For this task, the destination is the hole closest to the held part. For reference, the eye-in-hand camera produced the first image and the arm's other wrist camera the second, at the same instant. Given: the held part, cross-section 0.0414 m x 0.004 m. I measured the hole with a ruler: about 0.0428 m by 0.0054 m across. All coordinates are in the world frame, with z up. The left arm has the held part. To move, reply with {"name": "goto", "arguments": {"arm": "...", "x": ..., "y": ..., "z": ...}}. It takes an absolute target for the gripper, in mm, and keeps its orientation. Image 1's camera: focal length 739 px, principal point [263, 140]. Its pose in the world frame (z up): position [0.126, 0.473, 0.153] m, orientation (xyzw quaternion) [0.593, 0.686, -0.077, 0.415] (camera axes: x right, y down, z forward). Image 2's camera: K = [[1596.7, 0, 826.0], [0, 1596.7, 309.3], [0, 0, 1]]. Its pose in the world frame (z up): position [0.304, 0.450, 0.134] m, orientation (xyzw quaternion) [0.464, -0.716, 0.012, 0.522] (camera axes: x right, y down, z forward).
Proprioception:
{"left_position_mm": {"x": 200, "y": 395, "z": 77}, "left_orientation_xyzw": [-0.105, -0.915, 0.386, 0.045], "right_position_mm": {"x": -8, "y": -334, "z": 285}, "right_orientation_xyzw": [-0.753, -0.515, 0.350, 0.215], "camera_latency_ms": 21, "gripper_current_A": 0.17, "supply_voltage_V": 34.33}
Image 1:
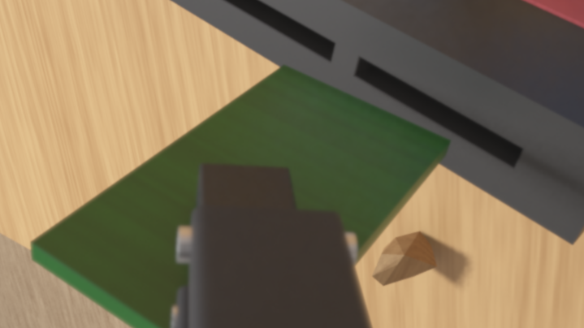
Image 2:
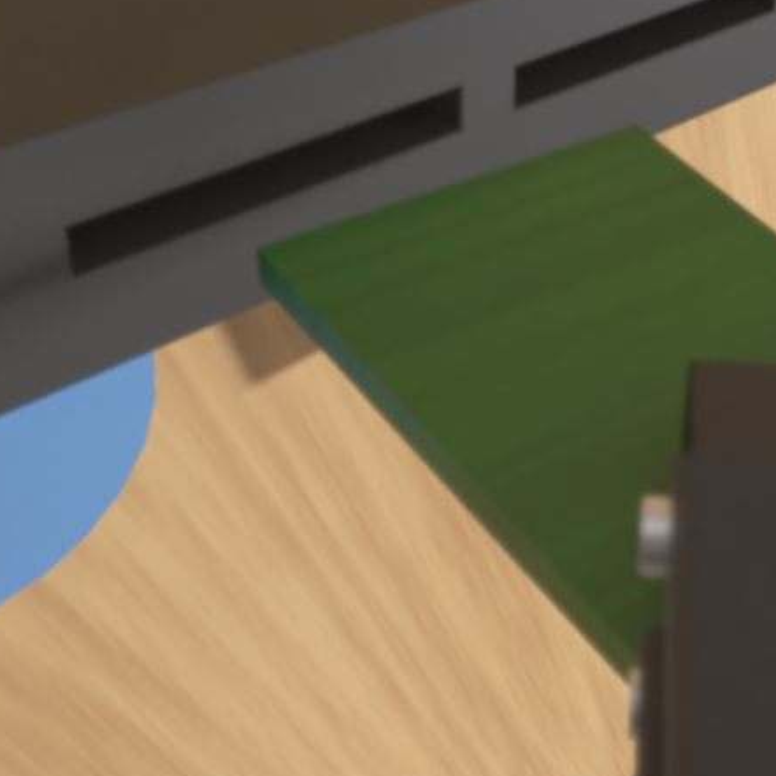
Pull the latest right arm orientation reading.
[-0.753, -0.515, 0.350, 0.215]

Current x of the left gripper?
200

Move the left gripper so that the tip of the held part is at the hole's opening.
{"name": "goto", "arguments": {"arm": "left", "x": 203, "y": 405, "z": 64}}
